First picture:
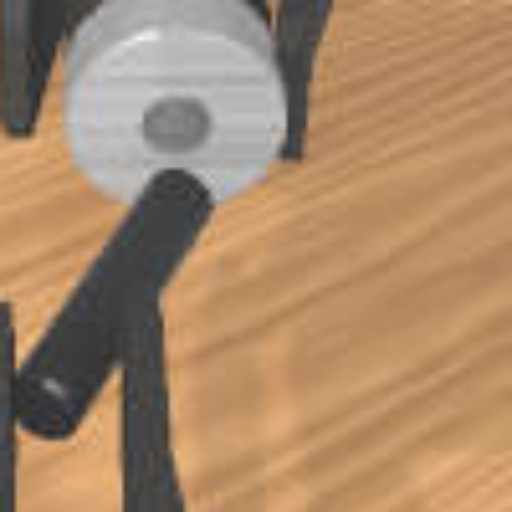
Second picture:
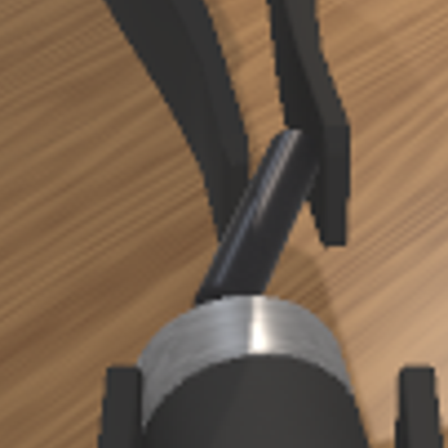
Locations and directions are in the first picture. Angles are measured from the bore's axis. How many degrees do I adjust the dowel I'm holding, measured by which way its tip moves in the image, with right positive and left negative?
-25°

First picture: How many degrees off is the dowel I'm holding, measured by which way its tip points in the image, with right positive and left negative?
25°

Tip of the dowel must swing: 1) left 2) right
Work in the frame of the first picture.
1

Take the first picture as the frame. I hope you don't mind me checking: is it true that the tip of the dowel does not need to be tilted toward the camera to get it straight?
No

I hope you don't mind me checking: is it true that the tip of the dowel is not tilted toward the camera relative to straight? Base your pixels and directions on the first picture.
Yes

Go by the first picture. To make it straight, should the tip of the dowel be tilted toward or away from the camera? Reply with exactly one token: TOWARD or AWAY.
TOWARD
